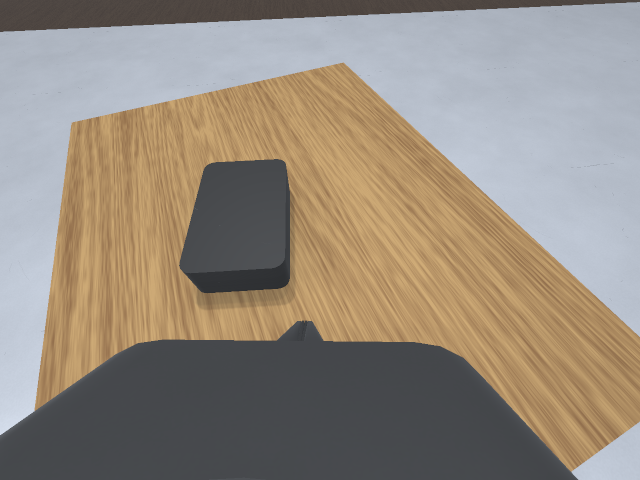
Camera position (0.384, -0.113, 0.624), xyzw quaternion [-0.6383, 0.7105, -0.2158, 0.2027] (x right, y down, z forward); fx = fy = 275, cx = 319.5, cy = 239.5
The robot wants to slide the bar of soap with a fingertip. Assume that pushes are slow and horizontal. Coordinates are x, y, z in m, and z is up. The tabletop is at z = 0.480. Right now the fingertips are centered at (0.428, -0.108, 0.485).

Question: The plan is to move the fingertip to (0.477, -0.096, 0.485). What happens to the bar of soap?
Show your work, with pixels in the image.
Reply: The push goes from (304, 325) to (278, 248).
In the image, it goes mostly up.
The center of mass is at (244, 220). Projected to the push's height, it's at (247, 228).
The push's line passes right of the center of mass.
Pushing up, right of the center of mass, turns it counterclockwise.
Answer: It slides, and turns counterclockwise by about 10° (seen from above).
